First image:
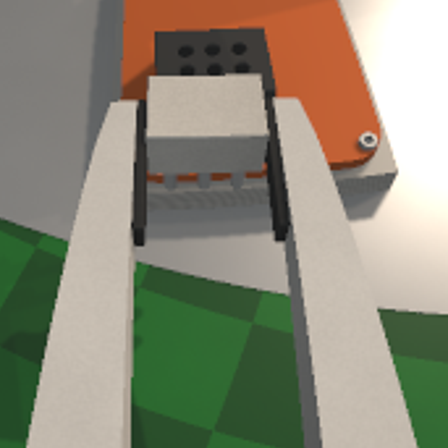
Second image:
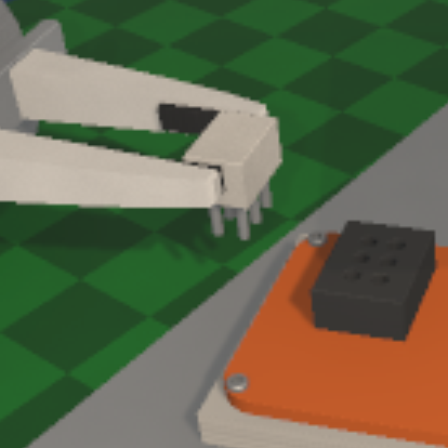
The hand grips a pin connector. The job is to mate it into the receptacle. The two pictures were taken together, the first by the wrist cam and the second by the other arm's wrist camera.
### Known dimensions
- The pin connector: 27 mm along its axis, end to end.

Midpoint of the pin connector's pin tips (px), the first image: (203,171)
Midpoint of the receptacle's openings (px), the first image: (213,59)
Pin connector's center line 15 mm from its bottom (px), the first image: (204,136)
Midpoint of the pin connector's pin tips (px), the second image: (243,218)
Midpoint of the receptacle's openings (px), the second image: (374,259)
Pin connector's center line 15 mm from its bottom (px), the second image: (236,173)
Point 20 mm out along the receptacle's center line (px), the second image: (370,198)
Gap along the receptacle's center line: 3.7 mm
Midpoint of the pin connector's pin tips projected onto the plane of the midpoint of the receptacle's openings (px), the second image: (244,229)
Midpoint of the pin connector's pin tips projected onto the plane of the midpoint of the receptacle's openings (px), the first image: (203,178)
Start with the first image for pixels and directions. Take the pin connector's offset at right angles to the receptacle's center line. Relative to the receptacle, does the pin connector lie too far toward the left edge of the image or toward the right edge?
It lies too far toward the left edge.
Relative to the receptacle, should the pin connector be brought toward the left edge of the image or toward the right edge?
It should be brought toward the right edge.
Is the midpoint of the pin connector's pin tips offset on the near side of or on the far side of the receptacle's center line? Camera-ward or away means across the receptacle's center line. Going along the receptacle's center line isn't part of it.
Near side
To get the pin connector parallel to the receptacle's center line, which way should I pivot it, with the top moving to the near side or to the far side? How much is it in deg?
0.0°
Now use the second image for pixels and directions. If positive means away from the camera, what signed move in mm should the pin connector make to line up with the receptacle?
-21.0 mm
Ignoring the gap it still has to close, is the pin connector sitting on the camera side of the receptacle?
No
